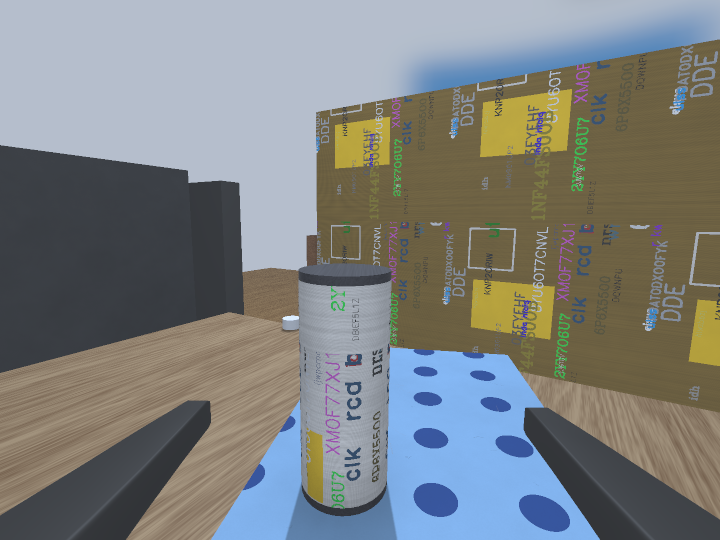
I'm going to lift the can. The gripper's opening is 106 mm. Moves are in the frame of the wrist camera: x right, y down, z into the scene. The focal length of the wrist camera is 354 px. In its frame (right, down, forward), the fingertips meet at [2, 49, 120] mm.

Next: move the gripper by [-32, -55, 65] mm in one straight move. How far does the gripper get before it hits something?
All the way

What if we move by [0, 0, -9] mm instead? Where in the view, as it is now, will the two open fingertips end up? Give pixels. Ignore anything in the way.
[199, 423] and [538, 431]

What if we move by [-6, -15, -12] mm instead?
[176, 379] and [523, 386]

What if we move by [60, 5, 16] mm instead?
[382, 406] and [660, 412]

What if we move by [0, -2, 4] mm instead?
[215, 402] and [518, 408]

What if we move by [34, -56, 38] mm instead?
[321, 252] and [560, 254]

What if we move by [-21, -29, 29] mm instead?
[190, 316] and [441, 319]

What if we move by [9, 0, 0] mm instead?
[237, 411] and [551, 418]
